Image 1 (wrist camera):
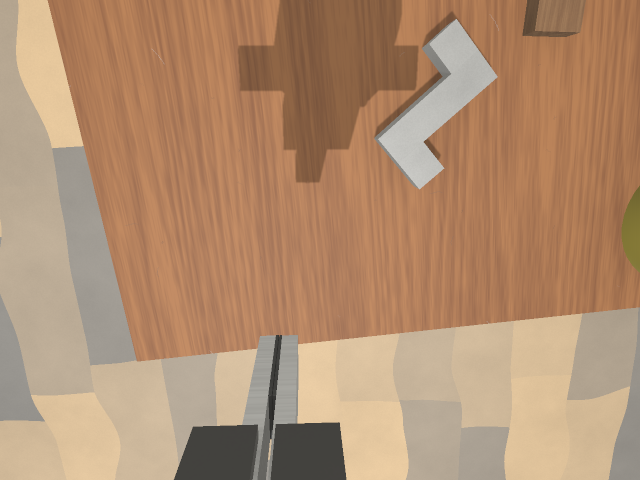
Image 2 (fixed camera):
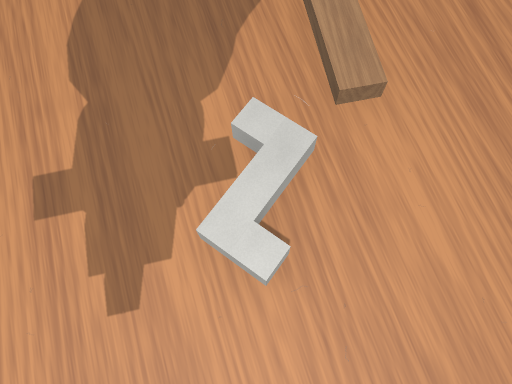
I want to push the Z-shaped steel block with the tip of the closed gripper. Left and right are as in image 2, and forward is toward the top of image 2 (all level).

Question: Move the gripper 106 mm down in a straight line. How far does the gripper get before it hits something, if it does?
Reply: All the way
